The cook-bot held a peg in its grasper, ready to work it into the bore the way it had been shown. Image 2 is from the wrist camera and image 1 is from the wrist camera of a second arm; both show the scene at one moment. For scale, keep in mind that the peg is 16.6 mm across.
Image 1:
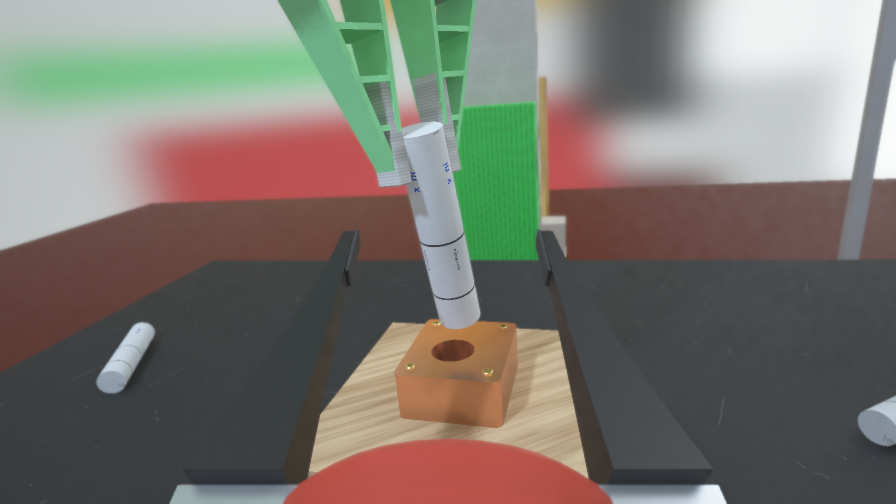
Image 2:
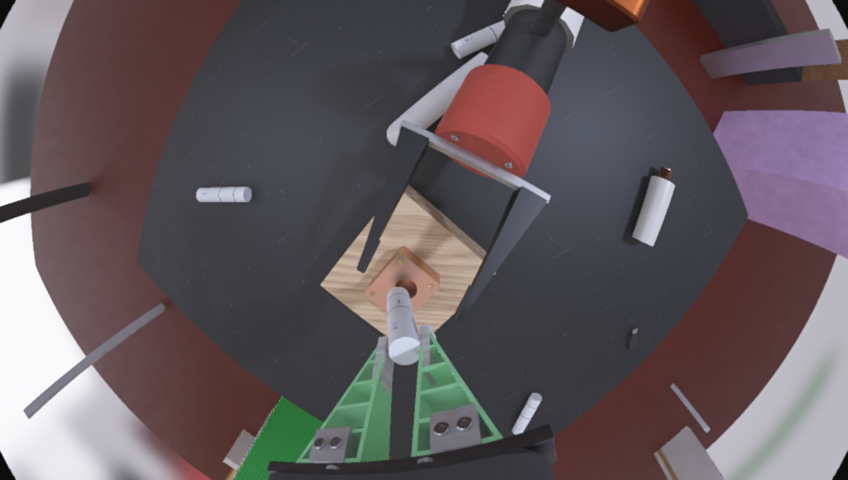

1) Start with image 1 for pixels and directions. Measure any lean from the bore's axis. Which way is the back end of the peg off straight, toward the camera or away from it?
Toward the camera, by 10°.
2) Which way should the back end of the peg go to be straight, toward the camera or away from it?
Away from the camera, by 10°.
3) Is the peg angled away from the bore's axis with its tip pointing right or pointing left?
right
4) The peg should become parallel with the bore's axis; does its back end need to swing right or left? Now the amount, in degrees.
right, 7°
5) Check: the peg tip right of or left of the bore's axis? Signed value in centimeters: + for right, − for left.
0.40
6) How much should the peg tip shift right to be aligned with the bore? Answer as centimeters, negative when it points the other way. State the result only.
-0.40
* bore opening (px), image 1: (452, 350)
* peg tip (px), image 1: (459, 316)
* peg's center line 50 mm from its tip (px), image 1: (434, 204)
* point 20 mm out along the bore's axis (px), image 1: (449, 305)
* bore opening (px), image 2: (406, 289)
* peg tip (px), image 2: (398, 297)
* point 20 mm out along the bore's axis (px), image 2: (403, 301)
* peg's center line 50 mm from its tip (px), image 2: (402, 327)
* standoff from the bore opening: 1.41 cm
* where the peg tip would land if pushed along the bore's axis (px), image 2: (400, 289)
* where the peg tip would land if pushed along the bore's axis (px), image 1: (462, 347)
